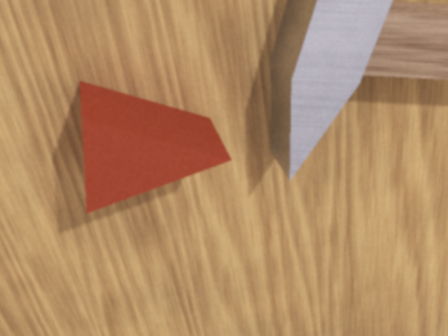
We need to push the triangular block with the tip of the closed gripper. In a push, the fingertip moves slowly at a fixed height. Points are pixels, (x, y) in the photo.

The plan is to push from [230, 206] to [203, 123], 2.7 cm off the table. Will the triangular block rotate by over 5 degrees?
Yes
